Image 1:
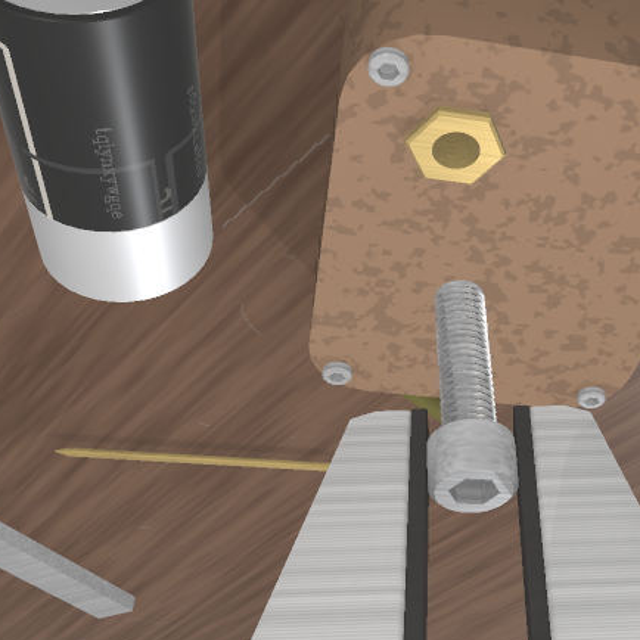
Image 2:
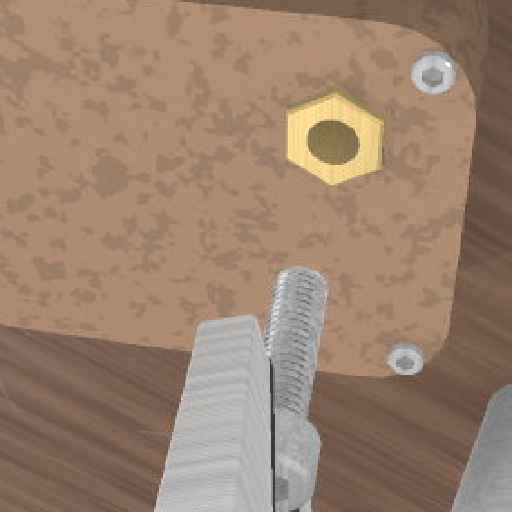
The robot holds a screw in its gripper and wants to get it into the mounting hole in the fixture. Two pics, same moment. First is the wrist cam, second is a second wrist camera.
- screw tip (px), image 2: (301, 285)
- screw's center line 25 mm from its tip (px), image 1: (472, 473)

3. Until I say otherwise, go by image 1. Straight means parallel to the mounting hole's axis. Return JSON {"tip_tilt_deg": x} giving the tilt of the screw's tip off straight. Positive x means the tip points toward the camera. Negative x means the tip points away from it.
{"tip_tilt_deg": -3}

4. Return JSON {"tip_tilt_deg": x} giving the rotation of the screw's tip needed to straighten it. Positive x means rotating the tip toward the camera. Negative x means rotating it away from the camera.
{"tip_tilt_deg": 3}

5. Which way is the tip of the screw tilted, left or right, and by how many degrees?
Left, 2 degrees

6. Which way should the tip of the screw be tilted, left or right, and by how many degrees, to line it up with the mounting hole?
Right, 2 degrees
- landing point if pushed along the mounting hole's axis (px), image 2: (342, 141)
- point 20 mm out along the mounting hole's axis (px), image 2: (302, 246)
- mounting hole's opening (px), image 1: (456, 150)
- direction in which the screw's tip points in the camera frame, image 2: [0.14, -0.71, 0.70]
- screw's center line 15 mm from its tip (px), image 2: (281, 388)
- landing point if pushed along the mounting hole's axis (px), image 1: (455, 144)

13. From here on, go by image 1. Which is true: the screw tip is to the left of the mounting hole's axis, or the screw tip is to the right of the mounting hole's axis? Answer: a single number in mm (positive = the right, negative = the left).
0

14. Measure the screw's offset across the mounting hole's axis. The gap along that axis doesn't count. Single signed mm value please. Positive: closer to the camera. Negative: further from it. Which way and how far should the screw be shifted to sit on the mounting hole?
-1

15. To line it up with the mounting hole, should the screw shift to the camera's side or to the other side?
the other side
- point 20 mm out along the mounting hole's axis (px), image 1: (458, 260)
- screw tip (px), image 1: (459, 295)
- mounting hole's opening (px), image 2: (333, 142)
